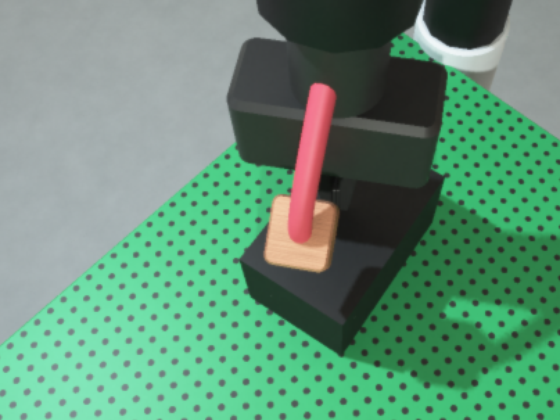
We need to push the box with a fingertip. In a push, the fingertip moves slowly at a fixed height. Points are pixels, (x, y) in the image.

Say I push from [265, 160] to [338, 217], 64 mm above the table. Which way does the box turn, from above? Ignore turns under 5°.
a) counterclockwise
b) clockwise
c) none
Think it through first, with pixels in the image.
In the image, it goes mostly right.
The center of mass is at [344, 239]. Projected to the push's height, it's at [344, 225].
The push's line passes through the center of mass.
Pushing right, through the center of mass, slides it with almost no turn.
Answer: c
